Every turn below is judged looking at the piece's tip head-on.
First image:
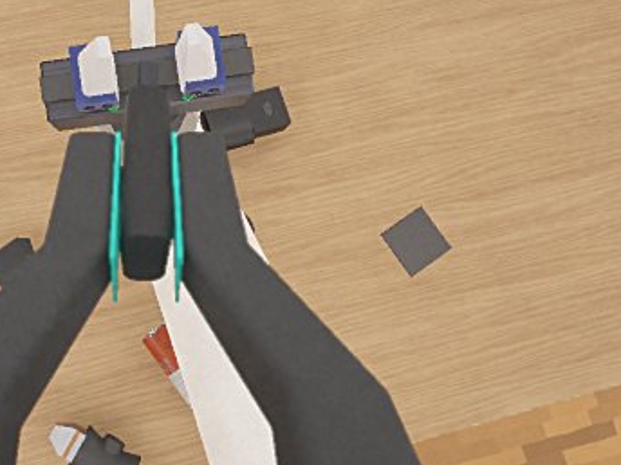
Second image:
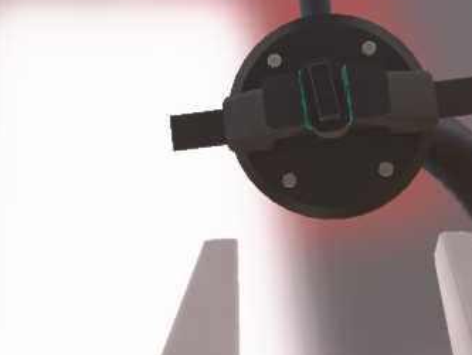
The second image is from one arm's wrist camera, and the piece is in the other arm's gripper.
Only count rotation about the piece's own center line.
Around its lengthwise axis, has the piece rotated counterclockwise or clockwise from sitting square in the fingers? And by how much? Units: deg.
counterclockwise, 5 deg
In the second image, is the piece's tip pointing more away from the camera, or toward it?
toward
